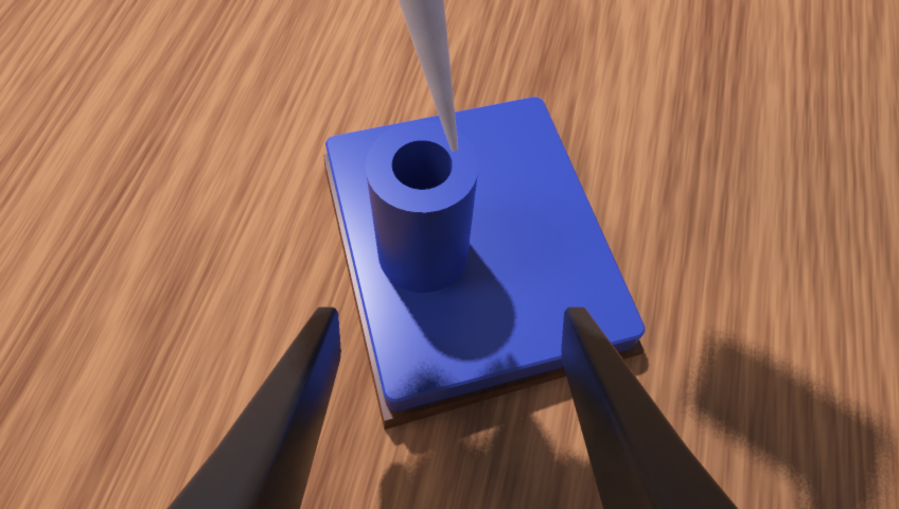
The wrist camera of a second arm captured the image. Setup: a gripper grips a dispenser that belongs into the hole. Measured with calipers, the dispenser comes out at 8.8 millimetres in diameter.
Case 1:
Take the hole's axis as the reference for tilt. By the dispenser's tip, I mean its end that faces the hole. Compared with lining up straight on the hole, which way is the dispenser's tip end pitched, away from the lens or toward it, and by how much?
Toward the lens, 7°

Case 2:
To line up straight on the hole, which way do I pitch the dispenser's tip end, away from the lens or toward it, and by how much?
Away from the lens, 7°

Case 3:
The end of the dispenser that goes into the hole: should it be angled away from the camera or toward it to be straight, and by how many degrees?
Away from the camera, 7°

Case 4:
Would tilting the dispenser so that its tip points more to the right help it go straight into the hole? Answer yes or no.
no

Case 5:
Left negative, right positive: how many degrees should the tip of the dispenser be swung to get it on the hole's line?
-11°

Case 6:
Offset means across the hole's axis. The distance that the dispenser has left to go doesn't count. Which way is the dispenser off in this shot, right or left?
It's off to the right.

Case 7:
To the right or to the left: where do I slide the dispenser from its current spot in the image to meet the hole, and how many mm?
To the left, 7.7 mm

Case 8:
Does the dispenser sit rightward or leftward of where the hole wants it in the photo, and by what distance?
Rightward, 7.7 mm

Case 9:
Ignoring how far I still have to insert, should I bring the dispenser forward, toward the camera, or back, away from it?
I should bring it back.

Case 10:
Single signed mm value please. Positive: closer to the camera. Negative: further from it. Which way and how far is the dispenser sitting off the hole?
6.0

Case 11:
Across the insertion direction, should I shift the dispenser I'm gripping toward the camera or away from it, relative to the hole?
I should shift it away from the camera.
